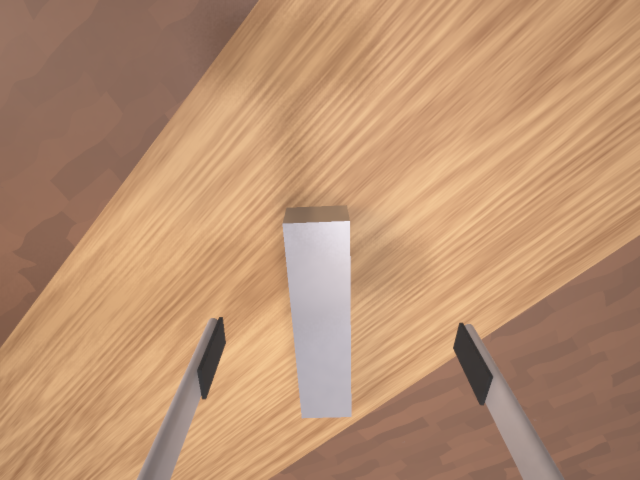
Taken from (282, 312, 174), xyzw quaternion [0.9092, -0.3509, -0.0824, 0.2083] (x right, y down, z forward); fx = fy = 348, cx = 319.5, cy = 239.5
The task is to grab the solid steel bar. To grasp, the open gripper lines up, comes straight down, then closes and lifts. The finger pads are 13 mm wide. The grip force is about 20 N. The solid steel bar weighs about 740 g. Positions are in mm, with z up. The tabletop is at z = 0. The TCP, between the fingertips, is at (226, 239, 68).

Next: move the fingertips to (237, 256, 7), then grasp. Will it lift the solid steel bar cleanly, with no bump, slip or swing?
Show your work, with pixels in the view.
Open fingertips: (241, 222) and (414, 227)
Their height above the table: 7 mm
Way in: clear.
The fingers overlap it by 14 mm from their tips.
Width at the pads: 32 mm
Once gripped, the pads press on it head-on.
Weight: about 740 g
Center of mass: (322, 322), 61 mm horizontally from the middle of where it's gripped
That's more twist than the pads can resist.
Answer: No
